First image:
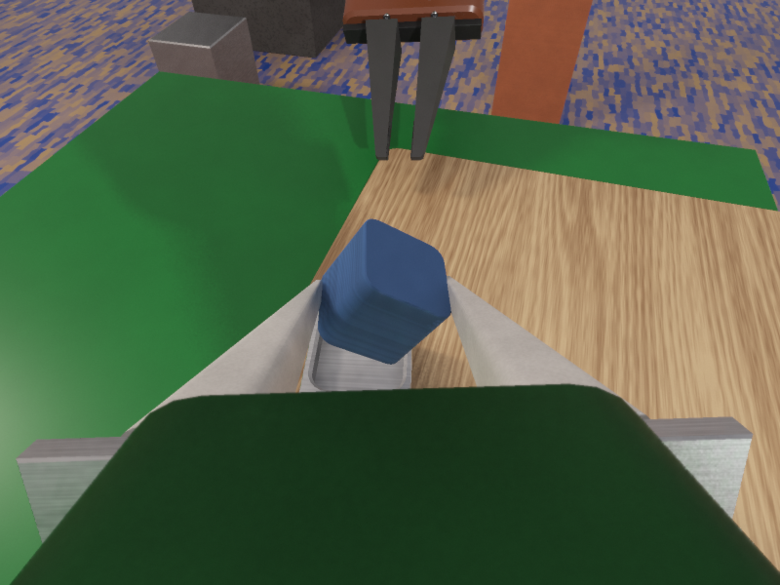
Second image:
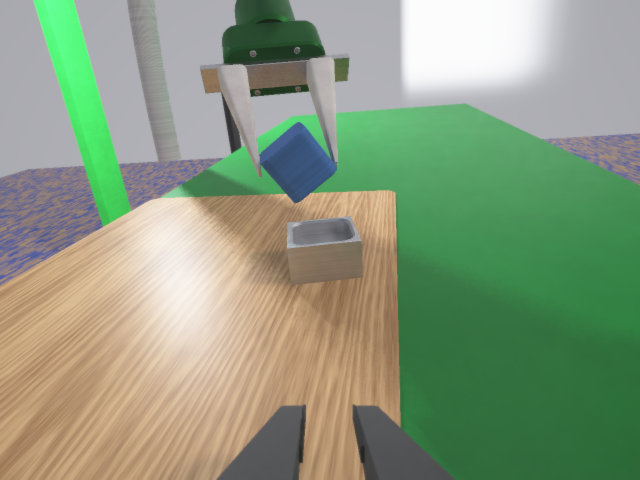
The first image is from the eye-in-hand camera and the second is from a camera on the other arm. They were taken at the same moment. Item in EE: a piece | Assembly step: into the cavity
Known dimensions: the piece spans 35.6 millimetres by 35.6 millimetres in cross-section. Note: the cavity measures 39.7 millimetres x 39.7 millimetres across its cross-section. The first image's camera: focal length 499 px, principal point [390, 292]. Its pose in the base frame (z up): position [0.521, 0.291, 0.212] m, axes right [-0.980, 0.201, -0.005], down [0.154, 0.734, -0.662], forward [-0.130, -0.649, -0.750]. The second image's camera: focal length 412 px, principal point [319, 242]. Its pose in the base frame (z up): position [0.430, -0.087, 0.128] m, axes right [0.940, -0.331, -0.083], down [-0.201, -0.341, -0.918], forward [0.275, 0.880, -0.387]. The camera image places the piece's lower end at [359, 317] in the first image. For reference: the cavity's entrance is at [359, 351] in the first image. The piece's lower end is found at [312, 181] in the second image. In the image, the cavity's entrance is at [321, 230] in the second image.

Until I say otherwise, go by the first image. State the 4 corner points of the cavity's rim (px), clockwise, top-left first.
[322, 314], [405, 318], [402, 392], [308, 387]
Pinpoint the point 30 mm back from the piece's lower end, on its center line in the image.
[403, 271]
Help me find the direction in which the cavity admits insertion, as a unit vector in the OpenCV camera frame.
[0.00, 0.66, 0.75]
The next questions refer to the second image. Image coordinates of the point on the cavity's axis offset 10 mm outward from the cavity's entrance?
[320, 216]
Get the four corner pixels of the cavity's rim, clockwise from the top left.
[291, 223], [346, 218], [354, 238], [292, 245]
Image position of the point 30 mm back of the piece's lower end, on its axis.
[283, 145]
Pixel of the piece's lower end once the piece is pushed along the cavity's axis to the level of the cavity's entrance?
[317, 227]
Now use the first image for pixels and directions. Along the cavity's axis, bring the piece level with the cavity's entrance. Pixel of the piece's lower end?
[363, 364]
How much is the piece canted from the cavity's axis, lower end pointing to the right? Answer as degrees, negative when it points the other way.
-33
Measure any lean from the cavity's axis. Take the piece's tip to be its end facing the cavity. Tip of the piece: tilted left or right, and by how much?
Left by 33°
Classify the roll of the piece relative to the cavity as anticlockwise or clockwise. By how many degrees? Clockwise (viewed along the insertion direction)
anticlockwise, 5 degrees
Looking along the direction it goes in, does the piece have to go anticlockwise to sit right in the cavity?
No
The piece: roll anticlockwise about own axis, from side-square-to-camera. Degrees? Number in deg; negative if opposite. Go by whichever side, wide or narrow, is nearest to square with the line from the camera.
32
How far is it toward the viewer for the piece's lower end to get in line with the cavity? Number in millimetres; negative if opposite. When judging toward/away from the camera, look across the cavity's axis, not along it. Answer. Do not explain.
-7
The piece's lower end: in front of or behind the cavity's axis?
in front
